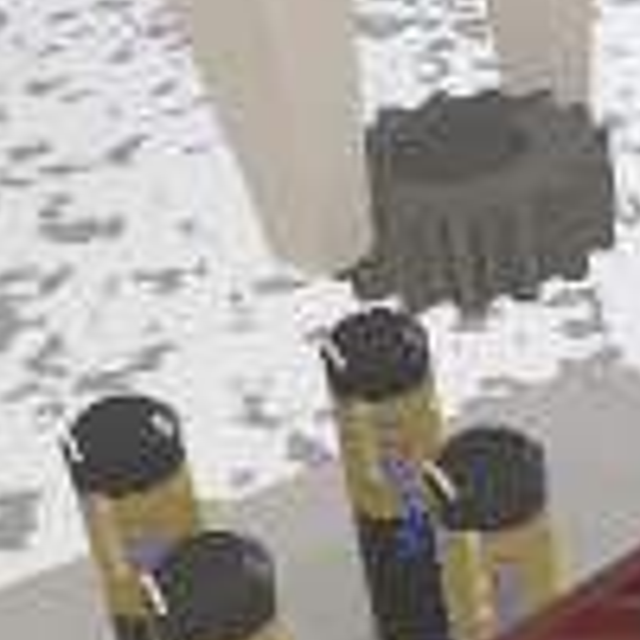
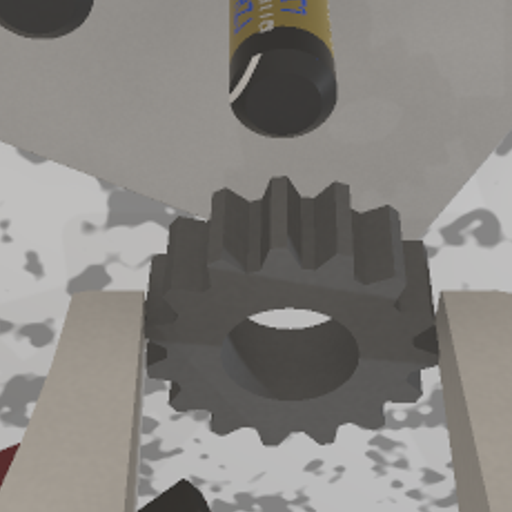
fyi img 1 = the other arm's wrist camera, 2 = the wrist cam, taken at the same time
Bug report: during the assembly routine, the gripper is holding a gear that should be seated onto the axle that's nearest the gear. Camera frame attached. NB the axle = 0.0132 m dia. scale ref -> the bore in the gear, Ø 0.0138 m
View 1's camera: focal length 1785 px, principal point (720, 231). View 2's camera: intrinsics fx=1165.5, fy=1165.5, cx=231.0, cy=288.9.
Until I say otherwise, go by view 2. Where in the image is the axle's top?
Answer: (283, 104)

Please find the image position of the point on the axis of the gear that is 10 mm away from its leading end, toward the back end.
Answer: (289, 355)

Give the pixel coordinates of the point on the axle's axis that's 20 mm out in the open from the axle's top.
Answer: (289, 215)

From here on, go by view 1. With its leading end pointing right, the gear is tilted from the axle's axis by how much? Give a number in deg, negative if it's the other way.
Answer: 1

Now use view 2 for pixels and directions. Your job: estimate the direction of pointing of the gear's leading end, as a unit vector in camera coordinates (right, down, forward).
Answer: [0.03, -0.71, 0.70]

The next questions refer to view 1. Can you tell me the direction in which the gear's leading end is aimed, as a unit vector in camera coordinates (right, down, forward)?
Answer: [0.07, 0.86, 0.51]

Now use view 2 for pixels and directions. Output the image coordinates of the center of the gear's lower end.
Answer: (289, 284)

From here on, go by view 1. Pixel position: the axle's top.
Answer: (482, 448)

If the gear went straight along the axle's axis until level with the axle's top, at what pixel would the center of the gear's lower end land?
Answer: (506, 457)

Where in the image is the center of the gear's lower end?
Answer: (475, 238)

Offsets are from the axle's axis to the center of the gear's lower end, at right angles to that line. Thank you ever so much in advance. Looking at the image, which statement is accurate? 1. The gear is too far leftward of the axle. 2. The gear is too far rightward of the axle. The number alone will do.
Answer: 2

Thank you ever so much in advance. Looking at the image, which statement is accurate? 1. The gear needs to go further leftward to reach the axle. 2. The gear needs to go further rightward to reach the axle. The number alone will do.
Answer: 1

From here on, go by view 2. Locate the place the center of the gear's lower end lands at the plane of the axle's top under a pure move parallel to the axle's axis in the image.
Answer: (281, 126)

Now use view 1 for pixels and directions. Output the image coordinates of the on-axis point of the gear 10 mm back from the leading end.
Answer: (461, 152)

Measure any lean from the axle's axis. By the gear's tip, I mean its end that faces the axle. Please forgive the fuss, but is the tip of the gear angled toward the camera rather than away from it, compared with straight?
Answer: No

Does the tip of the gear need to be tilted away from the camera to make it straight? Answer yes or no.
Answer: no

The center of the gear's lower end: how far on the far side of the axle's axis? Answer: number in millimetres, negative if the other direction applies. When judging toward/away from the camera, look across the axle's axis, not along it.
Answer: -2.3

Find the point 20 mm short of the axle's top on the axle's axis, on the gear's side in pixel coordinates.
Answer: (459, 292)

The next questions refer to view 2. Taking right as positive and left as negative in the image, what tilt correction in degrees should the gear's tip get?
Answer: -2°

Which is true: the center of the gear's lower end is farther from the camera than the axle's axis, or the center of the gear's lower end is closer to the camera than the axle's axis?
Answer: Farther
